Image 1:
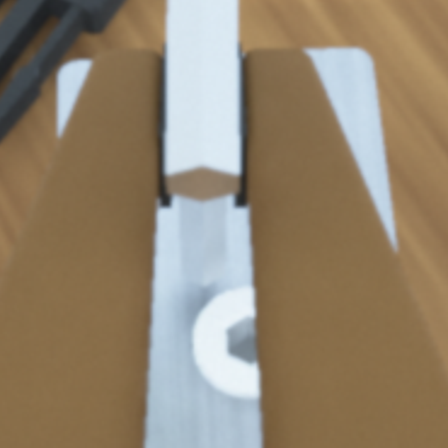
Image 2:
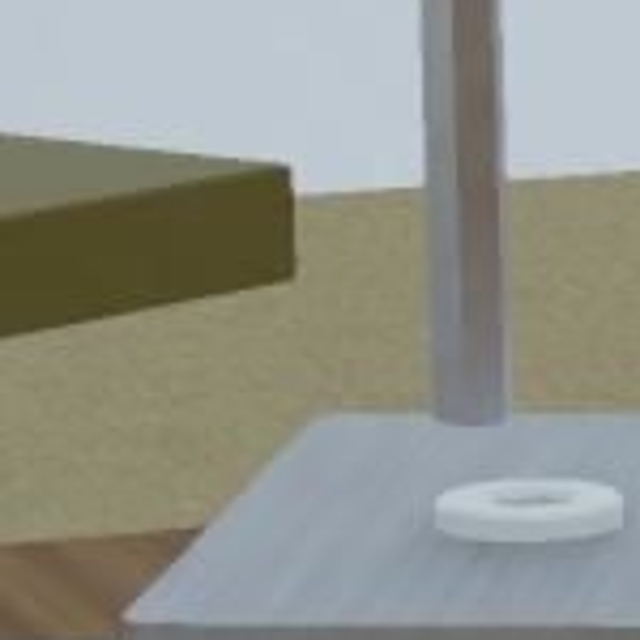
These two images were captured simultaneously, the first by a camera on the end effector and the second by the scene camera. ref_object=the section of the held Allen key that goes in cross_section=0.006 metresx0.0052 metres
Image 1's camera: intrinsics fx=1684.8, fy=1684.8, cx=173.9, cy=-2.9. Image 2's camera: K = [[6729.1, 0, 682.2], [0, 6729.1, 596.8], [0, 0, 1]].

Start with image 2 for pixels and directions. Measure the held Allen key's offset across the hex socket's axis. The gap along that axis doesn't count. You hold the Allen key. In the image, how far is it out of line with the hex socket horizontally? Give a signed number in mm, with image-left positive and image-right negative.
+3.7 mm
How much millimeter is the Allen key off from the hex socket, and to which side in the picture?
3.7 mm to the left
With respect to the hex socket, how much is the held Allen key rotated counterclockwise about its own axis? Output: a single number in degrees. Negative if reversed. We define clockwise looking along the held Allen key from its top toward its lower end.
-2.9
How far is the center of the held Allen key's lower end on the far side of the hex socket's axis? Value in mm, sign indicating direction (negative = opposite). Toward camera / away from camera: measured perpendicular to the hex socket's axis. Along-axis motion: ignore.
8.4
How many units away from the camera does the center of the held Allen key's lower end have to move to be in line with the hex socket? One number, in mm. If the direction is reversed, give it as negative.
-8.4
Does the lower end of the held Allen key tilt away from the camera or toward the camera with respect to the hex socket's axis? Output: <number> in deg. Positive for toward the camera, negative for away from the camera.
-2.5
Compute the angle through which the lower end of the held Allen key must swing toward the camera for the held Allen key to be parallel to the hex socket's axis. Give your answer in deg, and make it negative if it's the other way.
2.5
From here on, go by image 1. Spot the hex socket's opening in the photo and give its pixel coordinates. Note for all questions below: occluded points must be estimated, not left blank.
(249, 337)
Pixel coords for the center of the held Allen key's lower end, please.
(203, 264)
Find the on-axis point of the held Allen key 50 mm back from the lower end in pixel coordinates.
(202, 45)
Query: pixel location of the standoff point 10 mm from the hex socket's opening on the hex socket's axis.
(250, 301)
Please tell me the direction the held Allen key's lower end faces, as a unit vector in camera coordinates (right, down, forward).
[0.02, 0.54, 0.84]
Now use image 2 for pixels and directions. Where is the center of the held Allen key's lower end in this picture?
(473, 418)
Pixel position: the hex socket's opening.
(528, 496)
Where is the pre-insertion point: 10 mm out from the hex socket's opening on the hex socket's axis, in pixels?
(524, 354)
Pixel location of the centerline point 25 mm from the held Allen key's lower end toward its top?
(462, 69)
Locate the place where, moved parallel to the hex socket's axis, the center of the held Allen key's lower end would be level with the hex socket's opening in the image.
(475, 474)
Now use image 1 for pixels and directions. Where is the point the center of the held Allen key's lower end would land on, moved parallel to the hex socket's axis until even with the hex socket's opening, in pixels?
(203, 279)
